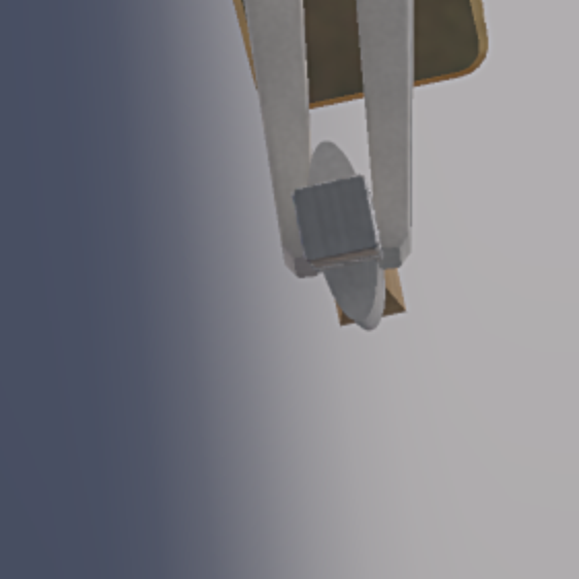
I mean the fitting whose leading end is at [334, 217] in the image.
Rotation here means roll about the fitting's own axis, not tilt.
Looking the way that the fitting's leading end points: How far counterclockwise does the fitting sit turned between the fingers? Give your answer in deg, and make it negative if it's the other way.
-7
